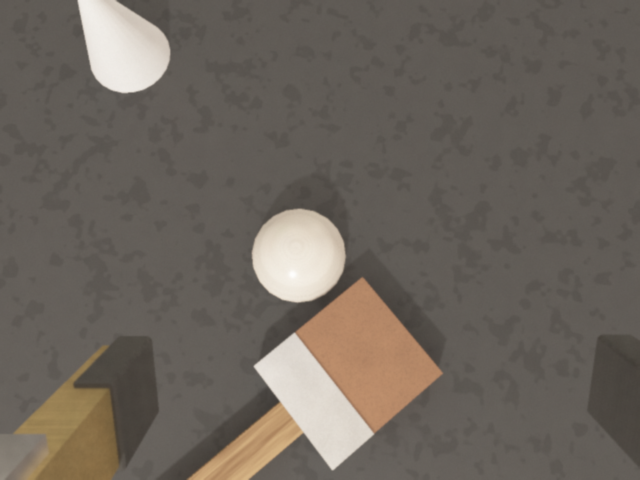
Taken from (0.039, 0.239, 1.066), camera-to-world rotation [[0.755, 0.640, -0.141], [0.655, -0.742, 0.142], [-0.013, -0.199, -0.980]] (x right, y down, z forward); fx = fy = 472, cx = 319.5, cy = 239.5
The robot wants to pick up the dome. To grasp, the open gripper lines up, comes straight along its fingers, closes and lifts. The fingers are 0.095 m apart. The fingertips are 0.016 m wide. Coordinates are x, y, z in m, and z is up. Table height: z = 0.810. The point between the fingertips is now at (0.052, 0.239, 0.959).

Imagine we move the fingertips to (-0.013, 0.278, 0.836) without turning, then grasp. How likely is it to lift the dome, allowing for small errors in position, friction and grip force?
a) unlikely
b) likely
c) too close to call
a

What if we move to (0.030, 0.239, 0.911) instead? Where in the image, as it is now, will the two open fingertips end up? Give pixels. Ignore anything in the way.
(159, 317) and (452, 315)
